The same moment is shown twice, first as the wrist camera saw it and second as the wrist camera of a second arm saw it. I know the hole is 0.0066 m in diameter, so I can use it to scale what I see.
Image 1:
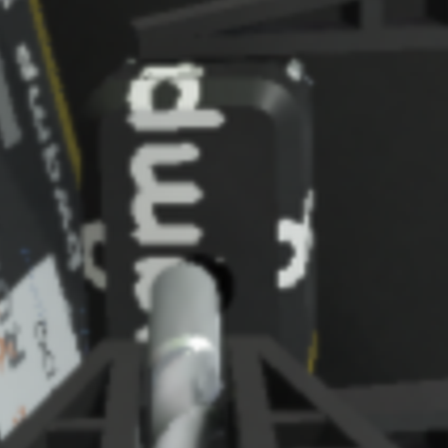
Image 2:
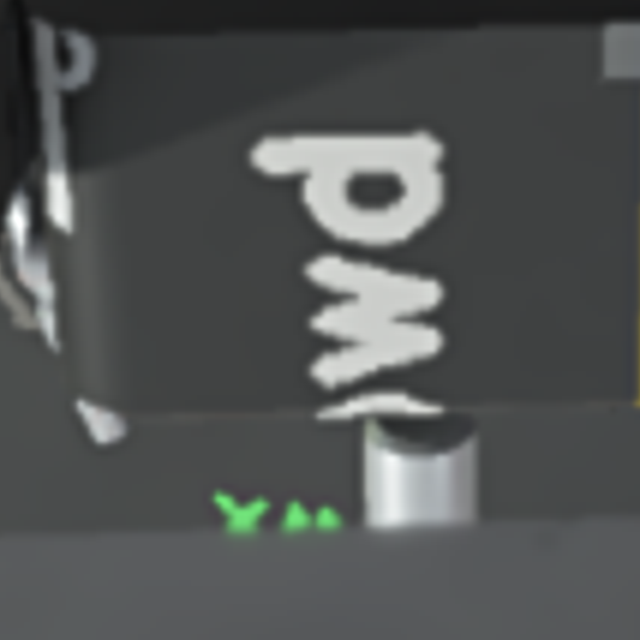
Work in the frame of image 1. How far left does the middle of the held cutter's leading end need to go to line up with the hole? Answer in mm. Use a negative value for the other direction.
-1.1

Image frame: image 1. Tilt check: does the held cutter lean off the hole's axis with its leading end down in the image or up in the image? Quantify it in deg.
0°

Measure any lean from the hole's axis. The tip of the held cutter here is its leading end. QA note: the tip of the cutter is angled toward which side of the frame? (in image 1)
Left

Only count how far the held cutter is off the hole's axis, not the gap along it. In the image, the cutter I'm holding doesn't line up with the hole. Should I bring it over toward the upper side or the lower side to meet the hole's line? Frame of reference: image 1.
lower

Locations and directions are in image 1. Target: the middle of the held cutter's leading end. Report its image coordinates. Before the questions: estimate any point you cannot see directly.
(182, 294)

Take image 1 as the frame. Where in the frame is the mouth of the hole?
(201, 286)

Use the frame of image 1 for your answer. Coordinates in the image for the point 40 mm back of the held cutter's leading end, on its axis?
(187, 423)

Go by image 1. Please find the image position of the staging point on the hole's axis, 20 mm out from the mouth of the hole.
(180, 340)

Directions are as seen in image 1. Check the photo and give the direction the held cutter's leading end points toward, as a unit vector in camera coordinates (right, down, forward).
[-0.03, -0.26, 0.97]

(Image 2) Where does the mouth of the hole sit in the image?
(437, 324)

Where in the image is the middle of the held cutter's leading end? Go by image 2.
(419, 416)

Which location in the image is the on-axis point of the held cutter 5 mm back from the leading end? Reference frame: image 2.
(421, 491)

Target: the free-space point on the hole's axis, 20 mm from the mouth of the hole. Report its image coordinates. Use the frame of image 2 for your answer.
(442, 599)

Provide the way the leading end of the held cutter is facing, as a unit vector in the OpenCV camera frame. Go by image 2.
[-0.01, -0.93, -0.37]

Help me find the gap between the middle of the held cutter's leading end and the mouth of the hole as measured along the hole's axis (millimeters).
7.3 mm

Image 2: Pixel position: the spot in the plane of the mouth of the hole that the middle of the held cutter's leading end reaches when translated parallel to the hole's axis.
(417, 313)

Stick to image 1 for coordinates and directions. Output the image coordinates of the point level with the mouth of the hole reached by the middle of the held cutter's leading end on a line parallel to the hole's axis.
(190, 276)

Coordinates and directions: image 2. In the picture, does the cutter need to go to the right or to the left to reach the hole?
It needs to go to the right.

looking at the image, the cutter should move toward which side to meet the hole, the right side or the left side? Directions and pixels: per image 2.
the right side
